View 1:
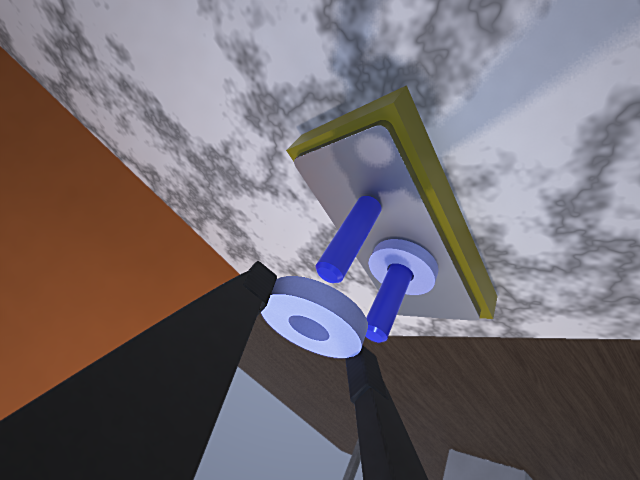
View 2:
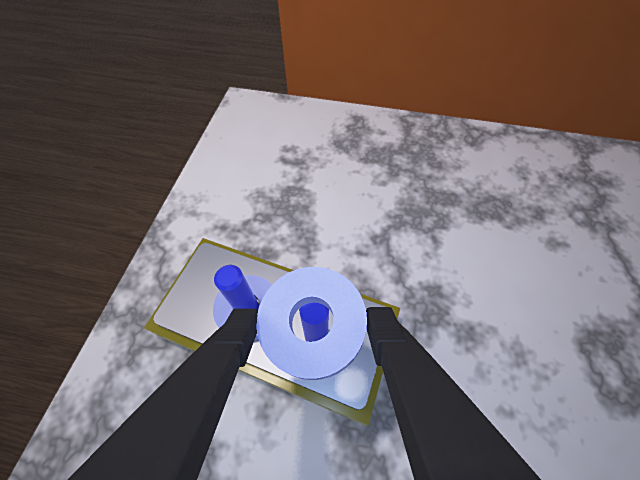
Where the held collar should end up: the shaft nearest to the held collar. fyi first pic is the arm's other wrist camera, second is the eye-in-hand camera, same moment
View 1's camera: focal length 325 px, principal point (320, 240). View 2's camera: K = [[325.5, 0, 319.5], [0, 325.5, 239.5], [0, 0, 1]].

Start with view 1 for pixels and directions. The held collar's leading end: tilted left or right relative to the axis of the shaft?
left

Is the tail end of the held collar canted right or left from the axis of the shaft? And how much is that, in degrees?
right, 5 deg

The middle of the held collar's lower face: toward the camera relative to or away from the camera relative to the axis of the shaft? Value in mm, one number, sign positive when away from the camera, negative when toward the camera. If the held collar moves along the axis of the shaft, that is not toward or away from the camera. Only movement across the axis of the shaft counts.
-14

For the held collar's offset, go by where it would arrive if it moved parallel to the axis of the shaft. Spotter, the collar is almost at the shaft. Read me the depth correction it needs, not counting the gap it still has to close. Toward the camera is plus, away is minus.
-14 mm
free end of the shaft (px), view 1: (327, 275)
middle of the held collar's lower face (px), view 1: (317, 309)
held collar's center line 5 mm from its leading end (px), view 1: (312, 320)
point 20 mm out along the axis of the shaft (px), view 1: (307, 307)
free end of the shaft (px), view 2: (314, 308)
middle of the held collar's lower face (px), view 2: (313, 323)
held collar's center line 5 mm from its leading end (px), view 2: (312, 320)
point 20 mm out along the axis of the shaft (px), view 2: (312, 294)
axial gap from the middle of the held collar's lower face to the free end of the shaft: 25 mm
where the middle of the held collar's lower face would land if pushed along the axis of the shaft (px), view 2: (314, 337)
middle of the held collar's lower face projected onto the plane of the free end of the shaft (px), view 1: (342, 266)

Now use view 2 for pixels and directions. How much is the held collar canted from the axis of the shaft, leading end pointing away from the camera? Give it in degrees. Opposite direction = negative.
+3
